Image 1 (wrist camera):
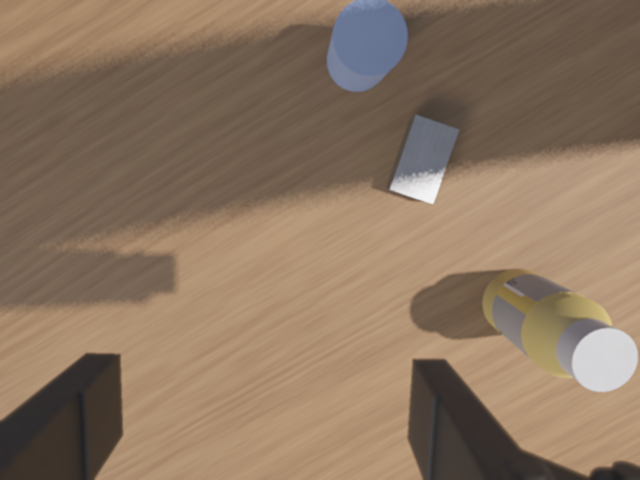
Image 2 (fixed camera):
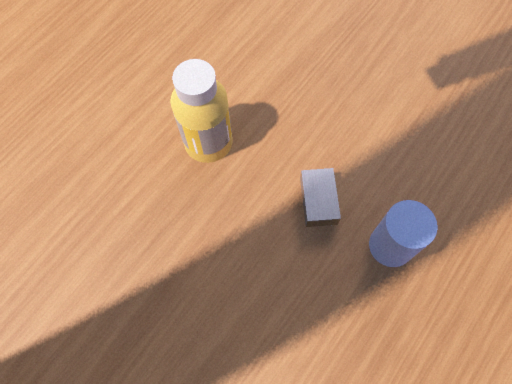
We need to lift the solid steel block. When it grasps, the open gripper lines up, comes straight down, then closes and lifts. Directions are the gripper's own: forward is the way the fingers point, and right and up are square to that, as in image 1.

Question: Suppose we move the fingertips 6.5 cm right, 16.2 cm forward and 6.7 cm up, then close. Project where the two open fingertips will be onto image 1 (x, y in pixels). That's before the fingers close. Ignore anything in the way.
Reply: [344, 144] and [470, 148]

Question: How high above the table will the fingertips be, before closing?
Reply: 0.6 cm

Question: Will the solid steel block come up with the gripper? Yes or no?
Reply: Yes

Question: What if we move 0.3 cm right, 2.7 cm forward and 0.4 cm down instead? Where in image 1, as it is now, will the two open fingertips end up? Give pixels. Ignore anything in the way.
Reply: [163, 366] and [397, 370]

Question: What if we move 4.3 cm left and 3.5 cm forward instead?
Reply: [21, 340] and [250, 344]

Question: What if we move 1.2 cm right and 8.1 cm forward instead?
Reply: [224, 301] and [396, 305]
